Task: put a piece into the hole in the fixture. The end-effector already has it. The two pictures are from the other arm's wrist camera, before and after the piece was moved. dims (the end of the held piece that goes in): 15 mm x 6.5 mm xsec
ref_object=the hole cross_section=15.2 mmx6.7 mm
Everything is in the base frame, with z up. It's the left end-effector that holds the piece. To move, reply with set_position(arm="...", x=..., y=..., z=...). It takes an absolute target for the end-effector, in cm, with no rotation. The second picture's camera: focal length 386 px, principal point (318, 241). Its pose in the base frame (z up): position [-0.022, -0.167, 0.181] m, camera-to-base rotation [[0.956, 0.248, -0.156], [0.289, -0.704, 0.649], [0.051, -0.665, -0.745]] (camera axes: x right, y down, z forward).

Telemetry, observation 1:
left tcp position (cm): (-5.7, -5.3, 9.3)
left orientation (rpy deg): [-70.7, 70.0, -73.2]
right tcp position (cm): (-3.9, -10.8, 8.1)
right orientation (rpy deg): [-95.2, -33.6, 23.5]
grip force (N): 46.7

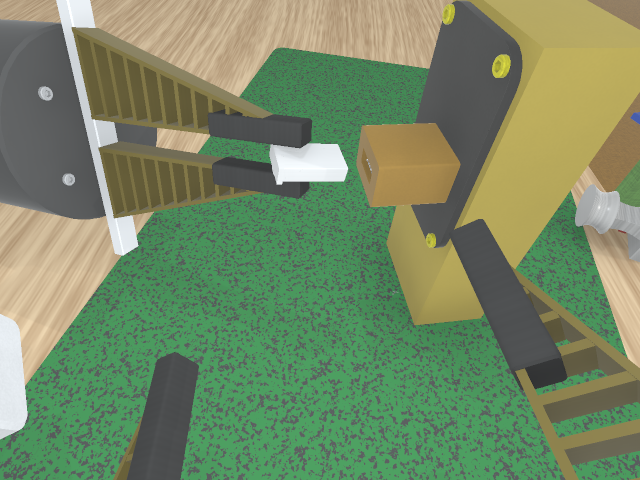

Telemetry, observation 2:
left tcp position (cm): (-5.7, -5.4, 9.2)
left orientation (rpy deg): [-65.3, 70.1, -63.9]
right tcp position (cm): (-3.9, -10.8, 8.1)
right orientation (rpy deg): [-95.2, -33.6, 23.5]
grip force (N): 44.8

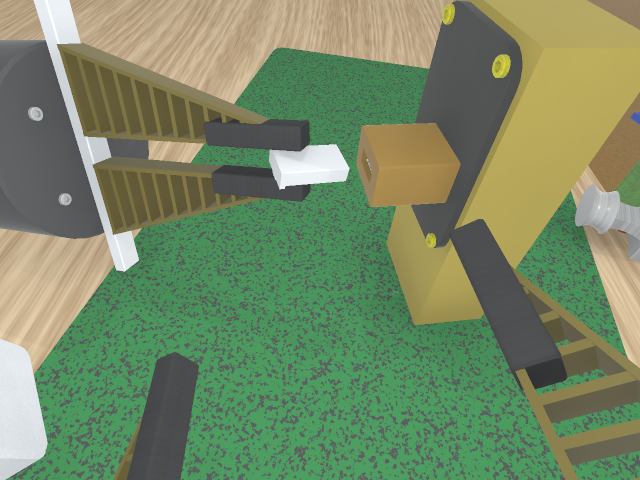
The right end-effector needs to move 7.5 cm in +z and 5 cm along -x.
set_position(arm="right", x=-8.9, y=-10.8, z=15.6)
